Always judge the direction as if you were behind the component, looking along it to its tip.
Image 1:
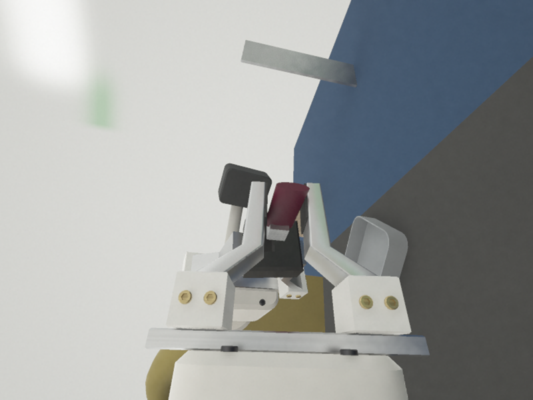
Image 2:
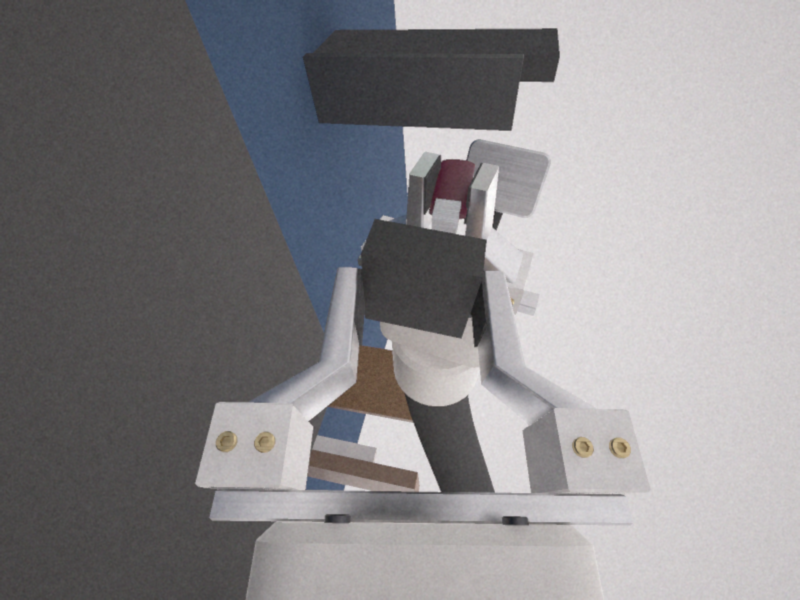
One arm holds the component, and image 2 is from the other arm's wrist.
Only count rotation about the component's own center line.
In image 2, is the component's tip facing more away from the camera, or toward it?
Toward
